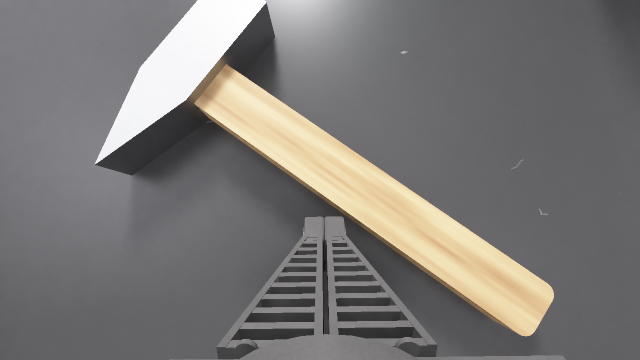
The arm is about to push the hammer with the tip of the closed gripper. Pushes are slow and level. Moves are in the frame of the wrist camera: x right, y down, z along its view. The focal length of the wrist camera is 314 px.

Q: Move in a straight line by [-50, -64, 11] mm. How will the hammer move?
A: It slides, and turns counterclockwise by about 25° (seen from above).

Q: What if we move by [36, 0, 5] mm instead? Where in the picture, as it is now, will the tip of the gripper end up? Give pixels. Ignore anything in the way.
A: [394, 230]

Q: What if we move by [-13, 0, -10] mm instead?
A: [297, 235]

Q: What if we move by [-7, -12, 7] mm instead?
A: [310, 206]

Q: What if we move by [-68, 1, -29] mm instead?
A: [156, 245]

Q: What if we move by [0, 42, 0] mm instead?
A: [324, 315]

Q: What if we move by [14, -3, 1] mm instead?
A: [351, 225]
